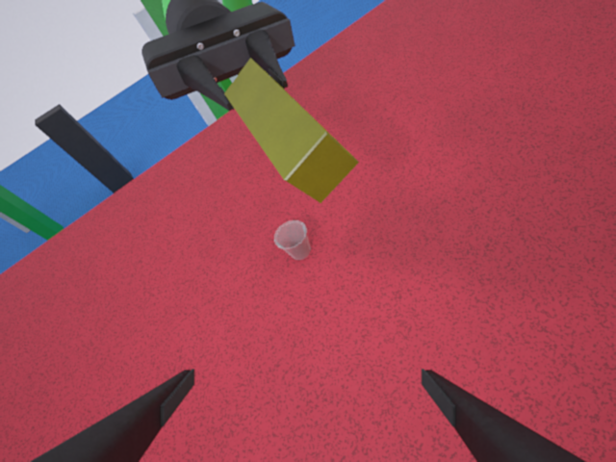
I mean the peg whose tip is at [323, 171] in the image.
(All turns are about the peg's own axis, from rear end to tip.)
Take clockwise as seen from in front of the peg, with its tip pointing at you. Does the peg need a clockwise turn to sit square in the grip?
Yes
